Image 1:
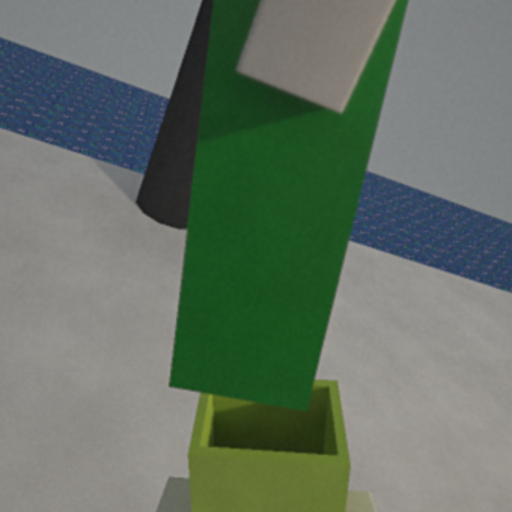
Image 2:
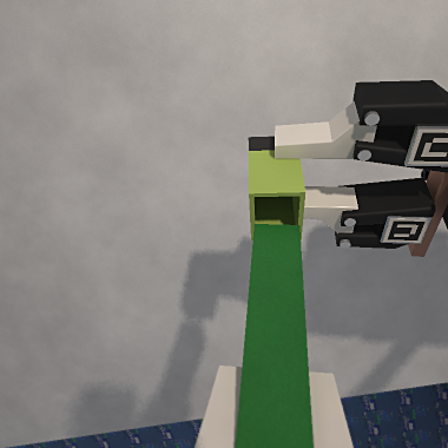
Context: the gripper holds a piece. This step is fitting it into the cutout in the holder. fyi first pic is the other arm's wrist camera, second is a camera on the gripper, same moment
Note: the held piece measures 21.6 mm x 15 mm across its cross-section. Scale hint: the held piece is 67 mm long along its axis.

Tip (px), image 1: [240, 369]
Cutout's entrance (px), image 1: [269, 414]
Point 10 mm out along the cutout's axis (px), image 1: [270, 368]
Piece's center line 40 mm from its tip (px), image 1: [282, 133]
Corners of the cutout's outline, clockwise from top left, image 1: [211, 379], [329, 386], [338, 455], [199, 446]
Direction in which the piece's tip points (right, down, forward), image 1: [-0.14, 0.92, 0.36]
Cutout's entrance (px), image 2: [276, 218]
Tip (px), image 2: [276, 248]
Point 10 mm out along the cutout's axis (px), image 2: [278, 240]
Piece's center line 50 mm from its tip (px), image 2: [274, 400]
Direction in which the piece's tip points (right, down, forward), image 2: [0.10, -0.55, 0.83]
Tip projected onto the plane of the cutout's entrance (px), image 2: [275, 227]
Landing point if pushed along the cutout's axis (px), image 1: [240, 410]
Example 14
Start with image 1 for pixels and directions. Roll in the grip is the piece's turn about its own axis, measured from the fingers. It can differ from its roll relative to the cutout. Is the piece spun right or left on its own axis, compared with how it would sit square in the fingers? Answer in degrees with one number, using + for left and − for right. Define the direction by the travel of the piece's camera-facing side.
0
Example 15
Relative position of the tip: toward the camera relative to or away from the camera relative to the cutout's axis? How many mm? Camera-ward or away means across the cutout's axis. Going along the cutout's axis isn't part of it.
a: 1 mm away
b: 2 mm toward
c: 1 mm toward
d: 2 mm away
a
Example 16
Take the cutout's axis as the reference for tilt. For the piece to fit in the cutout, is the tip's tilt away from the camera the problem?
No
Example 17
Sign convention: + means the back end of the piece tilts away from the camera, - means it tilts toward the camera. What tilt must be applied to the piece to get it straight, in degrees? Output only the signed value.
-4
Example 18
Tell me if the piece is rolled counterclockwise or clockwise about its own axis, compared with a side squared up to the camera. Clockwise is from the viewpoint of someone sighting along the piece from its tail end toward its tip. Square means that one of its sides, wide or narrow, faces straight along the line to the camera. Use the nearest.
Counterclockwise
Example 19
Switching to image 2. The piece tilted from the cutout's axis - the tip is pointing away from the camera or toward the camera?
Away
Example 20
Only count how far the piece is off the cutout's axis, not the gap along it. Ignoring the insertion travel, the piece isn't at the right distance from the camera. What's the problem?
It's too far from the camera.
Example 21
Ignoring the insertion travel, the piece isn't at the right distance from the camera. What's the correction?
Bring it closer to the camera.
